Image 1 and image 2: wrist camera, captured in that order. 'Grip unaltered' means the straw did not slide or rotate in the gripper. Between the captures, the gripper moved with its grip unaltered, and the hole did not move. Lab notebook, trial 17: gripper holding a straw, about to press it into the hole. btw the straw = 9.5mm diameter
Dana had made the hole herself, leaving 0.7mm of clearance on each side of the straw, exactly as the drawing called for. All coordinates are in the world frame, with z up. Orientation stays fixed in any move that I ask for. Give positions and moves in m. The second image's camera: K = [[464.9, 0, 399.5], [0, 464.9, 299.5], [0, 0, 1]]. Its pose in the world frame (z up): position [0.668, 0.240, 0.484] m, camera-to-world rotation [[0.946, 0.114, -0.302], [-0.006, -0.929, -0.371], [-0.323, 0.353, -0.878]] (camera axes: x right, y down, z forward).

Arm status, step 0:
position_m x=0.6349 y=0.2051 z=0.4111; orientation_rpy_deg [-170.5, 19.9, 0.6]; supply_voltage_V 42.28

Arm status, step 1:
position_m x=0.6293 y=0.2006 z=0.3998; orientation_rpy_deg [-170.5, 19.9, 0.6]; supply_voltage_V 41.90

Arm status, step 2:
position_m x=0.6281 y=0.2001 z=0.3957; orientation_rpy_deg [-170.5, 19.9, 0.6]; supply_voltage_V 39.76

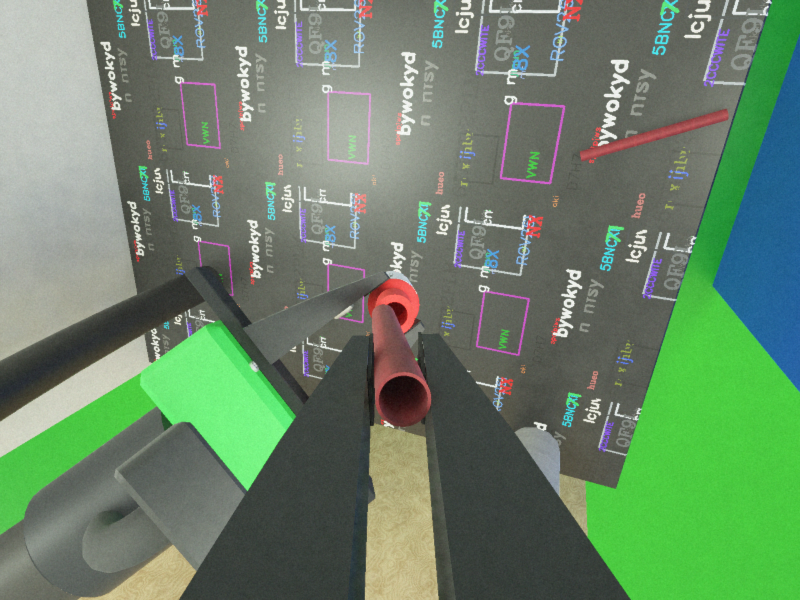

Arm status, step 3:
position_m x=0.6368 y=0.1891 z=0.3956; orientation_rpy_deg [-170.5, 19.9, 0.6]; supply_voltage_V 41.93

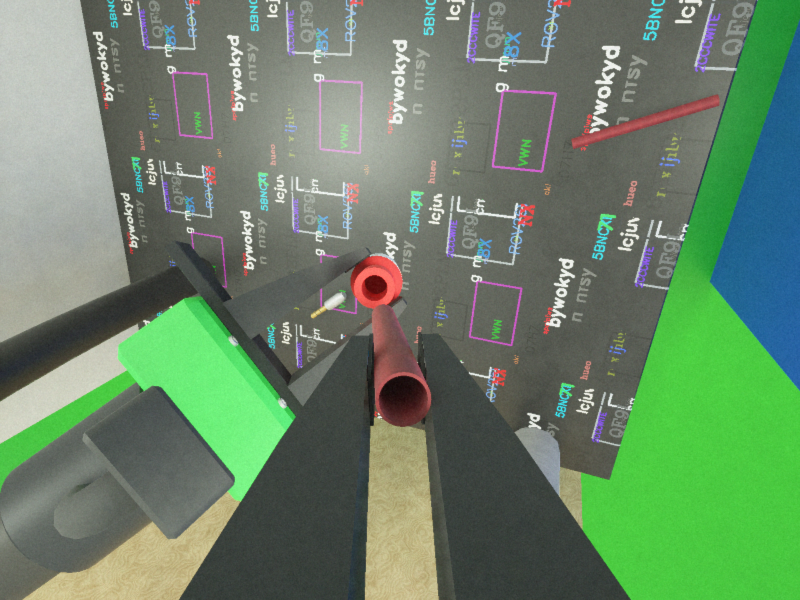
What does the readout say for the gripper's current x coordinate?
0.6368

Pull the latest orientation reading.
[-170.5, 19.9, 0.6]
